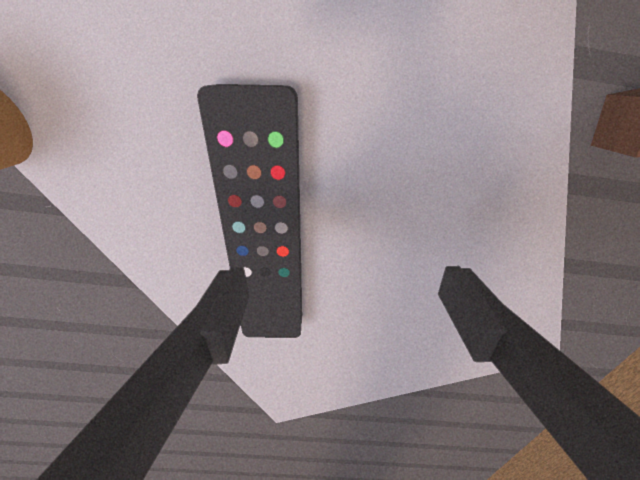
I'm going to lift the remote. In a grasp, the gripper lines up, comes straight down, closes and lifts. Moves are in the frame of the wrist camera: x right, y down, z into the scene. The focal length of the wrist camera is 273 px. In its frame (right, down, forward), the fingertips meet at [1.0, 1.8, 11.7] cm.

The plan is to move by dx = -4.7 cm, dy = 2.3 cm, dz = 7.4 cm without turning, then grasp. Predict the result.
It's held firmly, and lifts cleanly.

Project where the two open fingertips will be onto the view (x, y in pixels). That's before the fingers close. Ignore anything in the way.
[208, 299] and [327, 298]
